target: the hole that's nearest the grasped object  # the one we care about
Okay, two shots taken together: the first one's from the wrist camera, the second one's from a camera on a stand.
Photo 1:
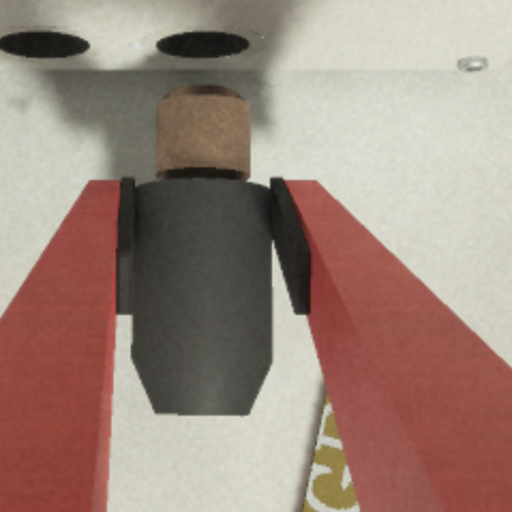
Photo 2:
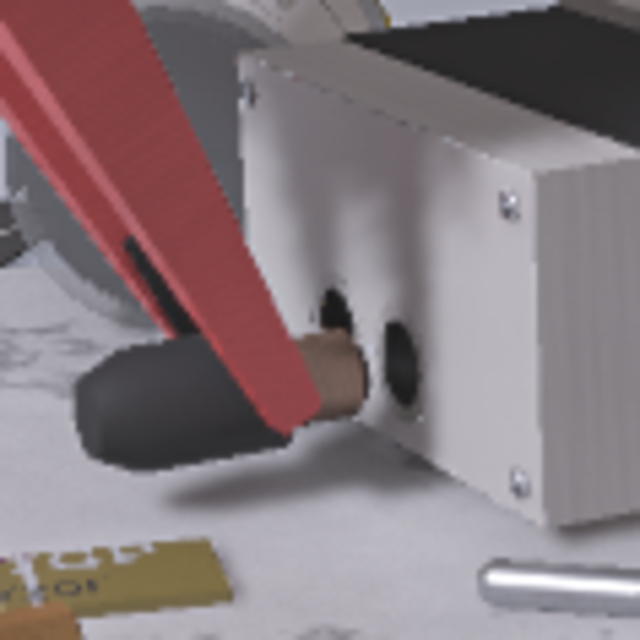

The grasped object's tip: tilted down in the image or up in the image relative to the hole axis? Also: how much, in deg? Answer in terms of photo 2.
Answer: 0°
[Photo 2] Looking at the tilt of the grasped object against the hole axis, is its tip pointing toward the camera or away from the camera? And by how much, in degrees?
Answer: toward, 1°
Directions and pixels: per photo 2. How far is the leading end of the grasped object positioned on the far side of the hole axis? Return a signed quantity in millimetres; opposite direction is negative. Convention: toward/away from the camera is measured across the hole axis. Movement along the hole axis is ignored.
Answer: 0.0
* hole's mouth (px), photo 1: (202, 45)
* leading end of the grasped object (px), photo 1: (203, 92)
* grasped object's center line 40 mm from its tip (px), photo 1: (201, 385)
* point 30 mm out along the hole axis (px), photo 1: (205, 255)
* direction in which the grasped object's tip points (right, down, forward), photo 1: [0.02, -0.96, 0.29]
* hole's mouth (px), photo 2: (400, 363)
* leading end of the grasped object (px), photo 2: (358, 371)
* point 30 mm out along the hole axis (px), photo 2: (218, 394)
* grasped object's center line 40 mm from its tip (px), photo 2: (110, 414)
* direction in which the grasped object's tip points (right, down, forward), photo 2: [0.92, -0.18, 0.34]
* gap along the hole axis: 7.0 mm
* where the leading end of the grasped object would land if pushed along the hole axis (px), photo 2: (400, 363)
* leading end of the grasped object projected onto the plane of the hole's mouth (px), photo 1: (202, 45)
